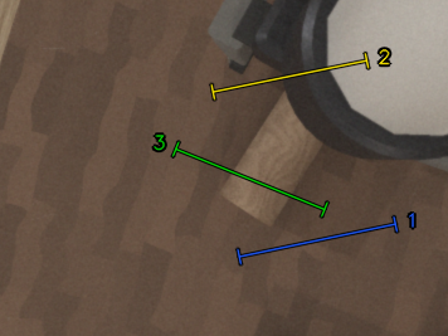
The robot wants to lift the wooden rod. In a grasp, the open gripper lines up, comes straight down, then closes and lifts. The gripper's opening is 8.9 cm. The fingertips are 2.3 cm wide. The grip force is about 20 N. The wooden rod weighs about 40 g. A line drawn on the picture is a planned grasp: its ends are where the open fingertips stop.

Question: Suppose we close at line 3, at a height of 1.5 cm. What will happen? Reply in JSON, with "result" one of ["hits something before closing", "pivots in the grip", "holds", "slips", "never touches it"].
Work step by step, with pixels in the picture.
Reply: Open fingertips: [175, 149] and [324, 209]
Way in: clear.
The fingers overlap it by 1.9 cm from their tips.
Width at the pads: 3.9 cm
Once gripped, the pads press on it head-on.
Weight: about 40 g
Center of mass: [281, 152], 2.0 cm horizontally from the middle of where it's gripped
The pads can hold that.
Answer: {"result": "holds"}
